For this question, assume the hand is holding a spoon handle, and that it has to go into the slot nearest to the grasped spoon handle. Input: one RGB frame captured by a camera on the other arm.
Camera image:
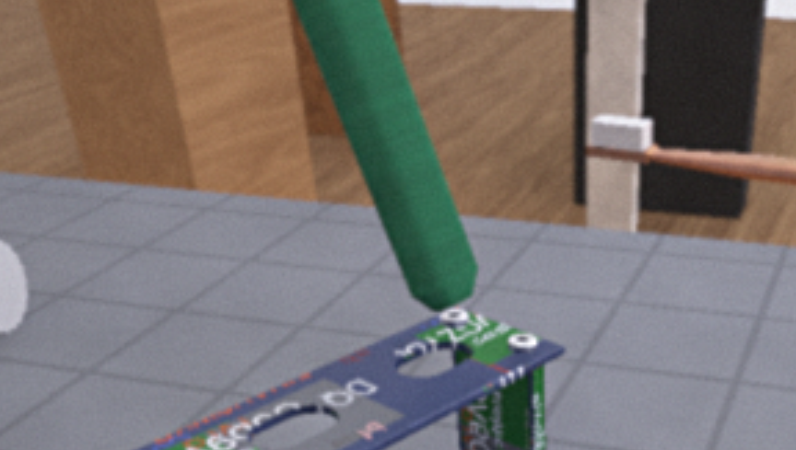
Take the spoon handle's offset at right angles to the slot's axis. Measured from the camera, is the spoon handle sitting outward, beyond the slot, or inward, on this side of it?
Outward

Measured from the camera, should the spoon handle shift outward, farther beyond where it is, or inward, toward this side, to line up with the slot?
Inward

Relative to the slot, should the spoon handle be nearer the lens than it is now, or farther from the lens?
Nearer

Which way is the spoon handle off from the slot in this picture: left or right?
right

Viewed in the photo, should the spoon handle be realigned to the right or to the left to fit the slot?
Left

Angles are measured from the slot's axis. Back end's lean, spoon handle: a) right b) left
b

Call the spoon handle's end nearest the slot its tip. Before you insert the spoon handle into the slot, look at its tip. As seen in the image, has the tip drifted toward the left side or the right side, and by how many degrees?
The right side, 17 degrees

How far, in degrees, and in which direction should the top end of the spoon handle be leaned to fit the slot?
17° to the right

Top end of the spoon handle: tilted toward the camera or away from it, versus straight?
Away

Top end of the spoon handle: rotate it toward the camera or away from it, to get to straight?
Toward

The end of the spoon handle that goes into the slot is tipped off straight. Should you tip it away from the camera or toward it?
away
